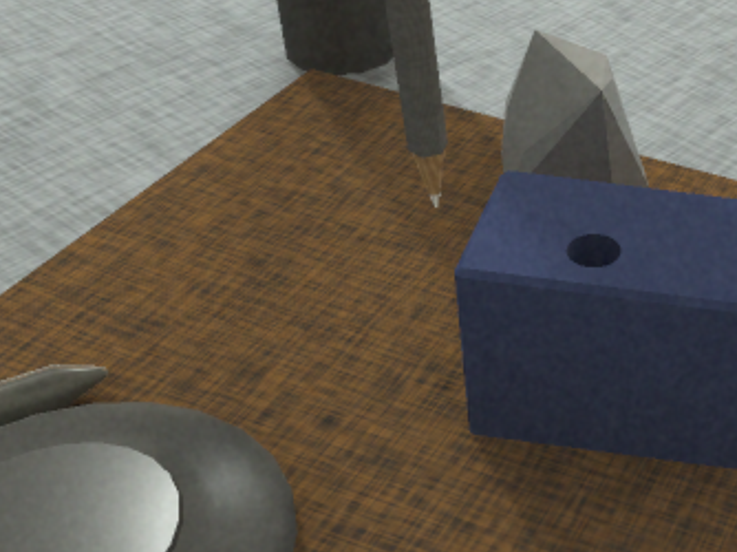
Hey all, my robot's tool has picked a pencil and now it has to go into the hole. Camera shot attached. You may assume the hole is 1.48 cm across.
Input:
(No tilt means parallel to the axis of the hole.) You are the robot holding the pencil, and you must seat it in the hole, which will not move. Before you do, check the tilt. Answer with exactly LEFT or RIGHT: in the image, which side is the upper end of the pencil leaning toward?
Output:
LEFT
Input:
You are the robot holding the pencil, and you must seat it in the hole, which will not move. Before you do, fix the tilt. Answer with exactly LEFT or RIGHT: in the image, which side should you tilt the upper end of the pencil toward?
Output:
RIGHT
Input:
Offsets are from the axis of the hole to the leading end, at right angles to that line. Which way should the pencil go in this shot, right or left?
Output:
It should go right.
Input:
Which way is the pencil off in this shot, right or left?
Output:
It's off to the left.
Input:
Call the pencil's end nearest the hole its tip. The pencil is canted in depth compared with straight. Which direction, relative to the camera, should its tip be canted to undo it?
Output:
Toward the camera
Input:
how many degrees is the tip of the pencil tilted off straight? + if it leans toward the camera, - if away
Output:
-2°
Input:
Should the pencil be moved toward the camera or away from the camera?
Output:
away from the camera
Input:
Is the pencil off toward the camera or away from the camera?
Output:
toward the camera
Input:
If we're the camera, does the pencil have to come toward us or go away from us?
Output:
away from us
